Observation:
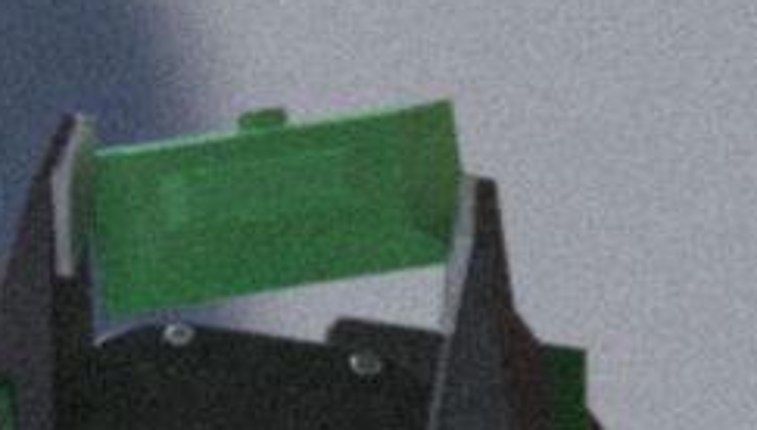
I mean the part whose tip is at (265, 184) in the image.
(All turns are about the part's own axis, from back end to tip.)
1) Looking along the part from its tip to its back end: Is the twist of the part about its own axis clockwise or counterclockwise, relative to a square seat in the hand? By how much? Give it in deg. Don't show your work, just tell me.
18° counterclockwise
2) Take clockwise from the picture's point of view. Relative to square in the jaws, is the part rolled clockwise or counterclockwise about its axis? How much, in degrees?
18° counterclockwise
